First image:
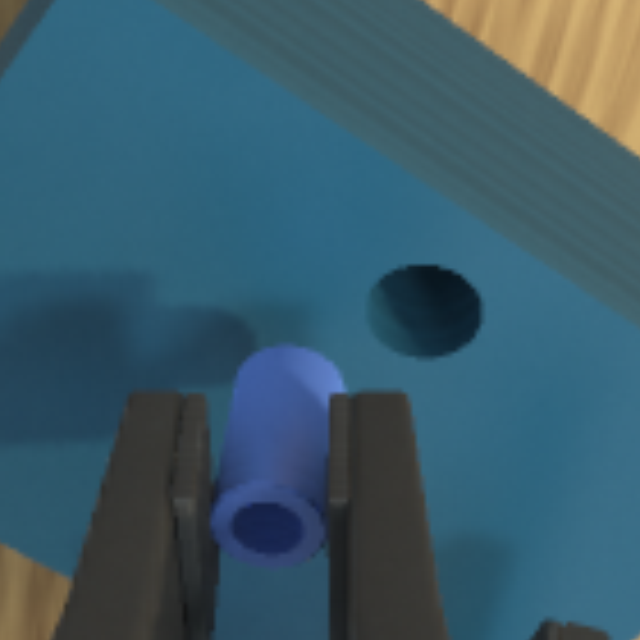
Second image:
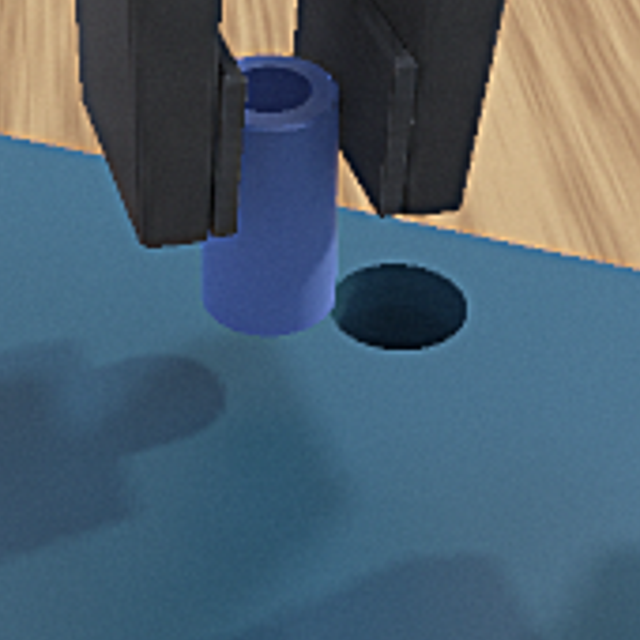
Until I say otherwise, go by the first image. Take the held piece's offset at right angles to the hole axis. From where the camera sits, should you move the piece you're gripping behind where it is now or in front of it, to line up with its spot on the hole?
In front

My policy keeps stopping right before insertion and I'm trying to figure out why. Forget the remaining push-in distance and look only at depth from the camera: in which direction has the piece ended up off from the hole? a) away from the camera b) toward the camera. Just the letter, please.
a

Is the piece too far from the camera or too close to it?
Too far from the camera, by 5.7 mm.

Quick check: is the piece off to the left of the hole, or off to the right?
It's off to the left.
